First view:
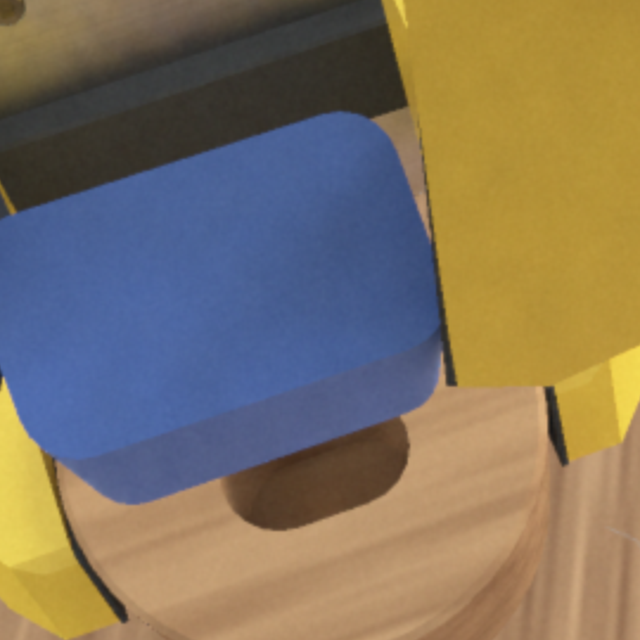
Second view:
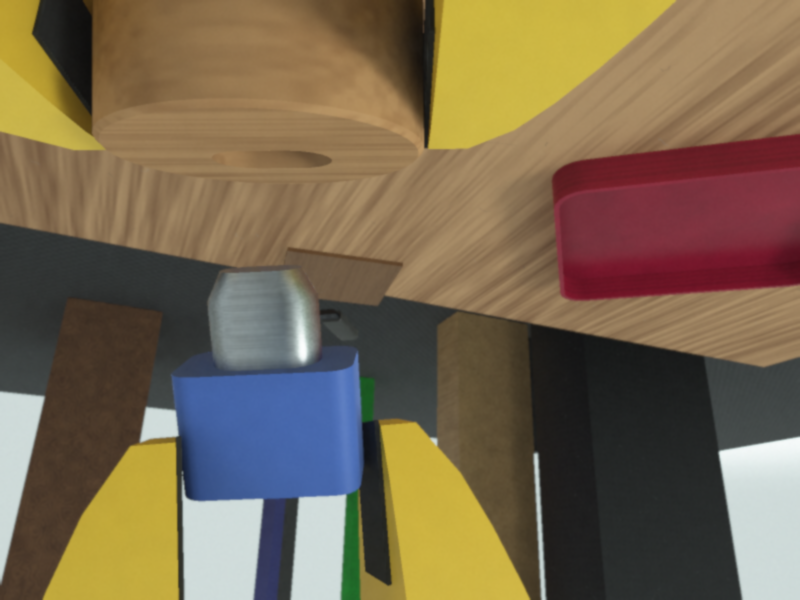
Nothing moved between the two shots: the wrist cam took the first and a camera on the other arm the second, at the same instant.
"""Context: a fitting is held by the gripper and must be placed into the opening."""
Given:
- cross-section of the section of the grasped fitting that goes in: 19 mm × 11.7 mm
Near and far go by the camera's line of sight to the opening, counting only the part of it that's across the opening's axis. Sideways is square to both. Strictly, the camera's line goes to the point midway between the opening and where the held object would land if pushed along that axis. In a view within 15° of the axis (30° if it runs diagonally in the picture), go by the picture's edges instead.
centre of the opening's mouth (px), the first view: [314, 459]
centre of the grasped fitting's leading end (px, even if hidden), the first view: [261, 400]
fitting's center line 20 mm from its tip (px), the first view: [238, 347]
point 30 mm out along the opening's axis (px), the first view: [258, 344]
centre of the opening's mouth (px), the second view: [272, 160]
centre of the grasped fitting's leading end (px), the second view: [261, 268]
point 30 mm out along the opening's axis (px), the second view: [272, 333]
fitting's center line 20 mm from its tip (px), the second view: [270, 380]
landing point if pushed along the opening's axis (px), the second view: [261, 160]
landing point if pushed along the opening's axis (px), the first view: [296, 465]
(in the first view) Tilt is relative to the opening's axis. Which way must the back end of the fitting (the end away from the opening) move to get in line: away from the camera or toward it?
Away from the camera
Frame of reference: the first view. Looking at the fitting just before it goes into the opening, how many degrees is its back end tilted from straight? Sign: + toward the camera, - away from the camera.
+11°
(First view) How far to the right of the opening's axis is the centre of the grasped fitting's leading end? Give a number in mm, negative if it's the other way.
-2.0
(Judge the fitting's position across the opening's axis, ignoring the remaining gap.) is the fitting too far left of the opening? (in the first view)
yes
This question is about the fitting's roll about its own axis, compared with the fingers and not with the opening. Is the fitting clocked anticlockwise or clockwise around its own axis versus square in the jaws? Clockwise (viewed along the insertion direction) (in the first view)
anticlockwise
